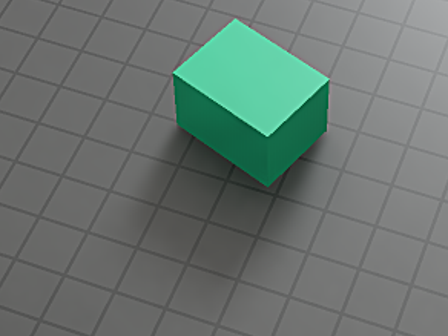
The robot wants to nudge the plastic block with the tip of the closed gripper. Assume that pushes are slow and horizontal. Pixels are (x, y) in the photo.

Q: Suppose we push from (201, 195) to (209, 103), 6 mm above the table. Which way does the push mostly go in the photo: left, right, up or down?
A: up

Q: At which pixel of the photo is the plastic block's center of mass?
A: (251, 102)

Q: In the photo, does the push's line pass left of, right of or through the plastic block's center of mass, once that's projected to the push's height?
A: Left of it

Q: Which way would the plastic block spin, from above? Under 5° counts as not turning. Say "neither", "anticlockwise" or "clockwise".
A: clockwise
